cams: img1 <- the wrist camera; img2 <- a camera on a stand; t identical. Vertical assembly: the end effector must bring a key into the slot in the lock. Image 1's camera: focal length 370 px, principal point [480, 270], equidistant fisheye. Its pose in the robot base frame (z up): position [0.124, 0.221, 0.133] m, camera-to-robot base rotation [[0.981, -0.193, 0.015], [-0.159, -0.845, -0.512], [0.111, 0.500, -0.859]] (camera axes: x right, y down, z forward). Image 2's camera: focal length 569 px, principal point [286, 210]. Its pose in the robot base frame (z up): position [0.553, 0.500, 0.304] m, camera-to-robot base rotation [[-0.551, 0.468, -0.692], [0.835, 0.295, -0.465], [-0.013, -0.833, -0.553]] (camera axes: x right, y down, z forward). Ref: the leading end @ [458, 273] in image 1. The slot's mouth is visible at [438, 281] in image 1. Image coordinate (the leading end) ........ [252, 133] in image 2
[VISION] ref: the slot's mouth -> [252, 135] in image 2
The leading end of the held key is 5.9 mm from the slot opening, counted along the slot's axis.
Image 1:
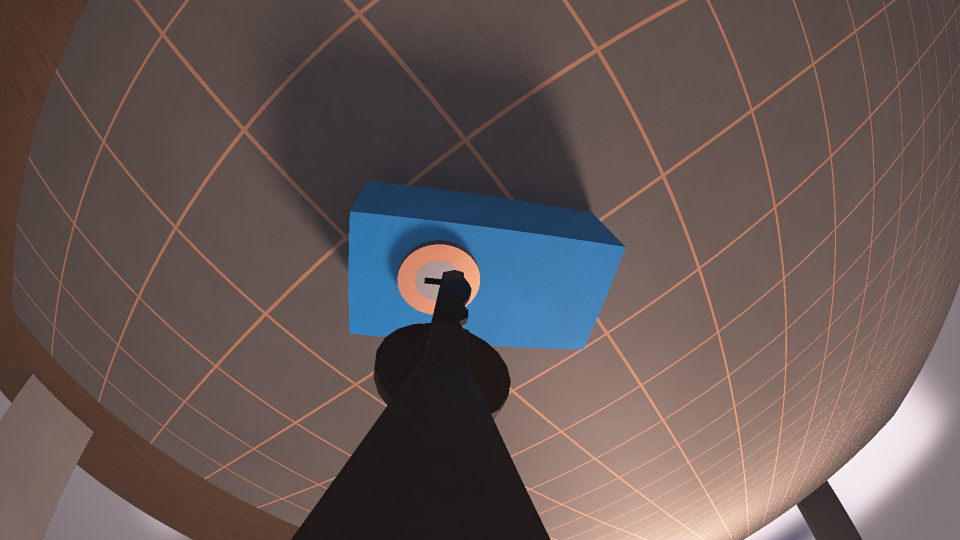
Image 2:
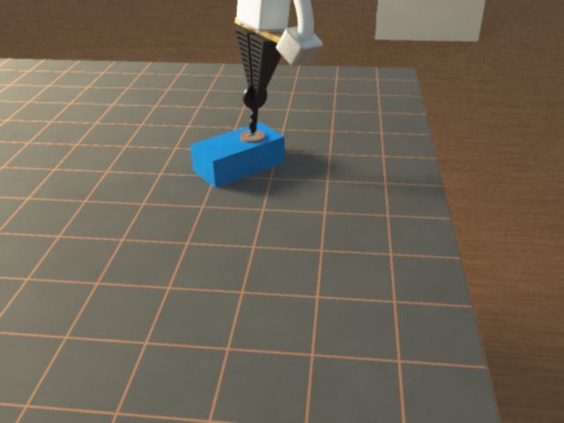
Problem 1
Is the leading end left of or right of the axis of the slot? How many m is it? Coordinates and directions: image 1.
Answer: 0.0060 m right

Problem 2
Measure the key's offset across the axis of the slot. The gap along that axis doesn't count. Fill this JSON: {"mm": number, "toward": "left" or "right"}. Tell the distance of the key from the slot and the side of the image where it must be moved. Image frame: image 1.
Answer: {"mm": 6.0, "toward": "left"}

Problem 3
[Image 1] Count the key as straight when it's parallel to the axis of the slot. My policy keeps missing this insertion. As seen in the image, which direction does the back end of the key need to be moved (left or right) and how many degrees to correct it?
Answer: Right, 7.9 degrees

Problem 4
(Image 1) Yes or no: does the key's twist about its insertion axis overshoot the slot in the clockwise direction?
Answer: Yes

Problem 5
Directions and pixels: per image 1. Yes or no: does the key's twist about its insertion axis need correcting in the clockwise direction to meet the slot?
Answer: No

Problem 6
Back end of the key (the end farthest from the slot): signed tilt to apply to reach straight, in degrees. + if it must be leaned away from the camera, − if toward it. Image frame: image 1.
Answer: 2.2°

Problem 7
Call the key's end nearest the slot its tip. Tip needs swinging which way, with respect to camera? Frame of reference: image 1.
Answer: Toward the camera.

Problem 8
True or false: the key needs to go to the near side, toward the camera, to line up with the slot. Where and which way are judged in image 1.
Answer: False

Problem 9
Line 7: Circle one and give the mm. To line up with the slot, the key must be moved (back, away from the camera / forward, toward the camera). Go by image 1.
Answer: Back, away from the camera, 5.9 mm

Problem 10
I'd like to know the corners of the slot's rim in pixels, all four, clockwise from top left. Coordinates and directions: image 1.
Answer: [424, 277], [453, 280], [452, 286], [424, 283]

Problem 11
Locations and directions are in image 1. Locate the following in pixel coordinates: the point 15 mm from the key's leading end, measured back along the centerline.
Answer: [453, 302]

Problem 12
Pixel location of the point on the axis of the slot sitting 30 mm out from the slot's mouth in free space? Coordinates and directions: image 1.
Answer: [441, 346]

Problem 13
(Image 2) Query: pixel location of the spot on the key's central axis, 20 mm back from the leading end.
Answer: [253, 115]

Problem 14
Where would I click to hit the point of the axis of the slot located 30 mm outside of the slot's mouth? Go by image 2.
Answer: [251, 109]

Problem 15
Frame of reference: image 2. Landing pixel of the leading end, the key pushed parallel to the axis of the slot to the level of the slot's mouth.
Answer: [252, 138]

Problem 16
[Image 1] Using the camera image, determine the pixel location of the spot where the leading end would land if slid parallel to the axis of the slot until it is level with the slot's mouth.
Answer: [457, 263]

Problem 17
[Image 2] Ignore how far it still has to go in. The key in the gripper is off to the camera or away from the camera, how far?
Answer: To the camera, 8.4 mm.

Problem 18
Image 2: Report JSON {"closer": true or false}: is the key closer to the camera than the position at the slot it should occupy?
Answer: {"closer": true}
